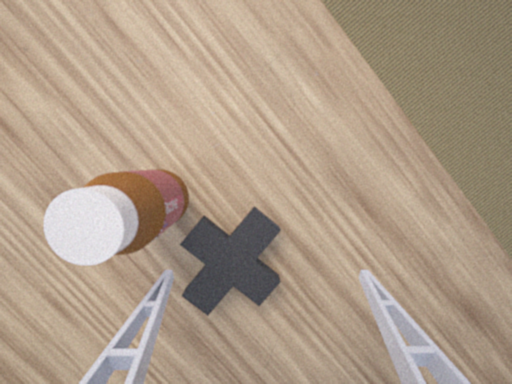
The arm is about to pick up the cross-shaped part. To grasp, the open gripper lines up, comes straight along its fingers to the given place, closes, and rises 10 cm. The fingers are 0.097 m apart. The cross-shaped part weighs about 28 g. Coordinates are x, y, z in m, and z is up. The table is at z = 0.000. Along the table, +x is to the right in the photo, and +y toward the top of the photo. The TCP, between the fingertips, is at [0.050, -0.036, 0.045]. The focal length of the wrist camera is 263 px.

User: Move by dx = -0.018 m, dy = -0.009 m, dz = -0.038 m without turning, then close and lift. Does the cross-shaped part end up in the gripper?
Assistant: Yes.
